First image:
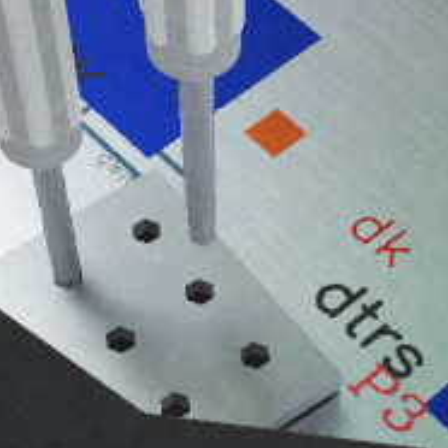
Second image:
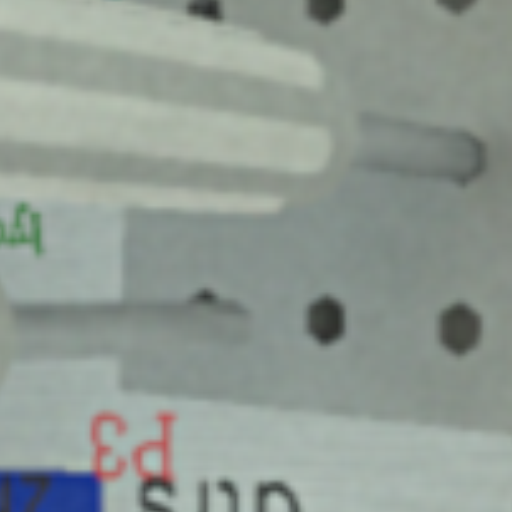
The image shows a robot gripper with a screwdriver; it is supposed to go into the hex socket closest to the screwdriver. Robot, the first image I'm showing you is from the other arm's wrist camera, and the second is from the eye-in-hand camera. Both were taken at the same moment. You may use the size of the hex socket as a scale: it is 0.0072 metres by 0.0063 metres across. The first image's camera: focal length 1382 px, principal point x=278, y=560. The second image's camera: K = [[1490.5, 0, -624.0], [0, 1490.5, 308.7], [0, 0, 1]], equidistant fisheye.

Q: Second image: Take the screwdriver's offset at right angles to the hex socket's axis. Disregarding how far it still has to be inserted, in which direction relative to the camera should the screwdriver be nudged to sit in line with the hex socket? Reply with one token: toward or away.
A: toward
